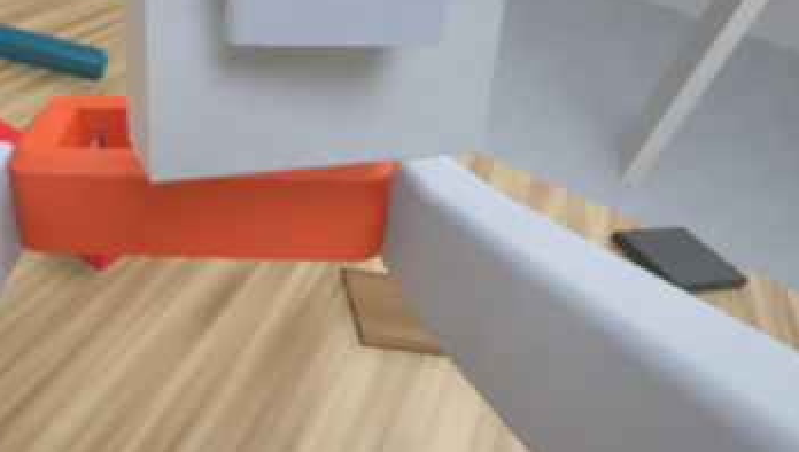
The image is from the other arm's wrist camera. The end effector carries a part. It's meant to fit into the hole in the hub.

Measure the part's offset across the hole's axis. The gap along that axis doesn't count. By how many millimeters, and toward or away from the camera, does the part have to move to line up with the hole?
22.7 mm away from the camera.

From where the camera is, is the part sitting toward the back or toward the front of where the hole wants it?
front

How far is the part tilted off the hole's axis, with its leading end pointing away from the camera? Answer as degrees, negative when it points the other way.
-7.6

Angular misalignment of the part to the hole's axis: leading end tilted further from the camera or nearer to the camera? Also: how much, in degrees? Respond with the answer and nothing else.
Nearer, 7.6°

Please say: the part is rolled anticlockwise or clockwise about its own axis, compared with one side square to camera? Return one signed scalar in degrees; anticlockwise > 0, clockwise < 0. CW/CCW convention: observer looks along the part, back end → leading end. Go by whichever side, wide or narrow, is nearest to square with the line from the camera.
22.9

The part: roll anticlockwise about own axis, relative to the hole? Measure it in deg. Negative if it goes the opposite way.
18.1

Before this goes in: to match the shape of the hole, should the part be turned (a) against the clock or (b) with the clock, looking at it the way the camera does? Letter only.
b
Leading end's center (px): x=300, y=147
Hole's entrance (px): x=192, y=128
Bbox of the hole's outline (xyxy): [55, 107, 326, 153]
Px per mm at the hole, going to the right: 6.5

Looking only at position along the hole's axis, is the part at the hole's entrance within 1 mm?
No
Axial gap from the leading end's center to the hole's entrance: 8.5 mm
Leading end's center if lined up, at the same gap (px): x=191, y=76
